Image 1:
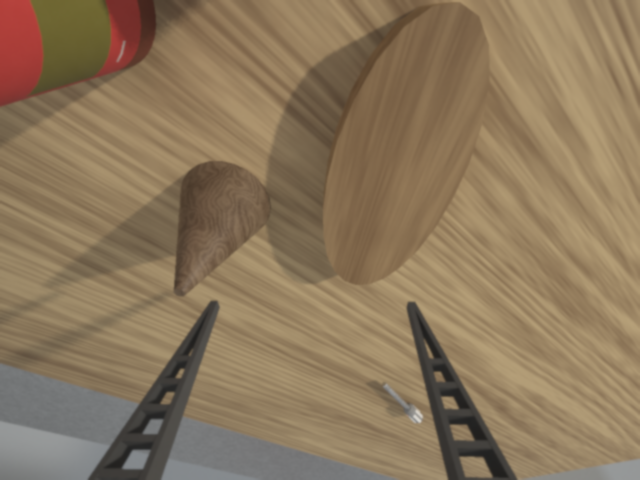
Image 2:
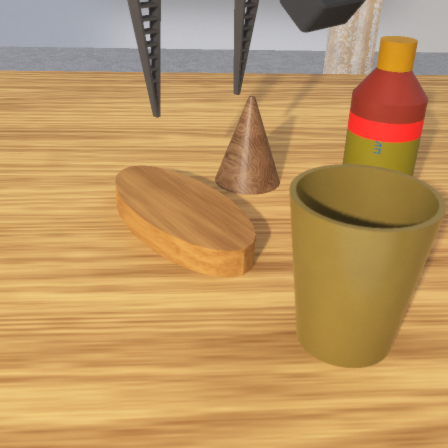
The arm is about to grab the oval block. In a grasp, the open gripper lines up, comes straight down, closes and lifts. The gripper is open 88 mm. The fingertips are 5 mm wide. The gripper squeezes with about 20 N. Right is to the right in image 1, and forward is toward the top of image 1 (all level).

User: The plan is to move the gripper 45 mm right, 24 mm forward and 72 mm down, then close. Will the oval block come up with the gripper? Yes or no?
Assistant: Yes

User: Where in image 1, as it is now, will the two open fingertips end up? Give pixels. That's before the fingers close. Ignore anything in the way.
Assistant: [317, 186] and [464, 185]
